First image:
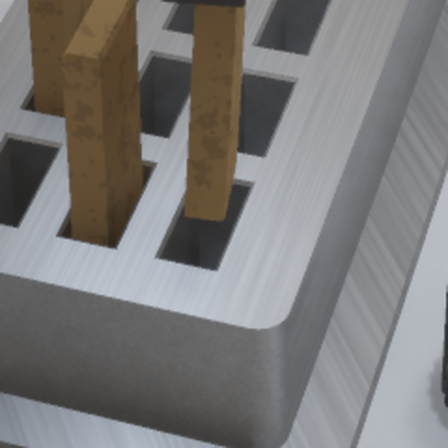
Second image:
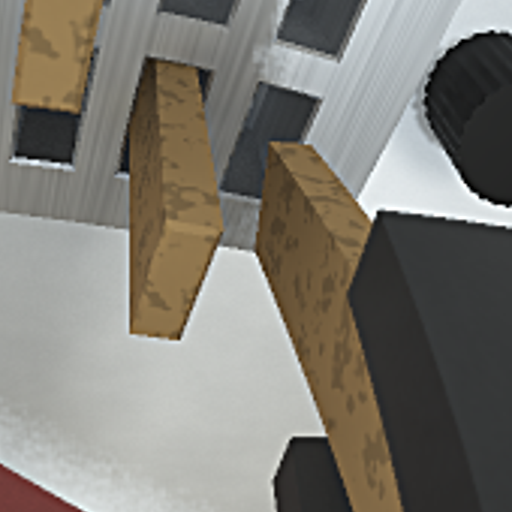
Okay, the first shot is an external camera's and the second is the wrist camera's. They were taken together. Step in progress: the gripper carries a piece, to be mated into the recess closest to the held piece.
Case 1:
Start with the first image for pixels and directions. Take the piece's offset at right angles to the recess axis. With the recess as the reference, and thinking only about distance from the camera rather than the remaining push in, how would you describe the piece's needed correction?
Further from the camera
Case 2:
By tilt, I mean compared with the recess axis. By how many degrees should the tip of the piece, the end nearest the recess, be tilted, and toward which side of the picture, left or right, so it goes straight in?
3.6° to the right
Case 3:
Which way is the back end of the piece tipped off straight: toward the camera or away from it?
The back end is tipped away from the camera.
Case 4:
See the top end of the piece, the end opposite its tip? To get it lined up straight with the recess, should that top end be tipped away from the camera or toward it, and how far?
Toward the camera, 12.5 degrees.
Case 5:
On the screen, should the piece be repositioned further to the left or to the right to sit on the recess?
It should be repositioned further to the left.
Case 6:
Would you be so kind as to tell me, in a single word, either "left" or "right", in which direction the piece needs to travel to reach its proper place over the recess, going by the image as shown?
left
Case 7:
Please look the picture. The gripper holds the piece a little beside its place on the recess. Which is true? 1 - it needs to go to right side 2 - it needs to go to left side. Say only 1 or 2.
2
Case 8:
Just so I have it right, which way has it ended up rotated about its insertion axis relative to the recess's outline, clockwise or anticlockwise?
Anticlockwise
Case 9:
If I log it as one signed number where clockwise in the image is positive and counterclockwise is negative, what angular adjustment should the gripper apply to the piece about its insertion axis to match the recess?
9.7°
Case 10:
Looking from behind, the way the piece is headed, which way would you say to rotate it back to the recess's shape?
Clockwise.
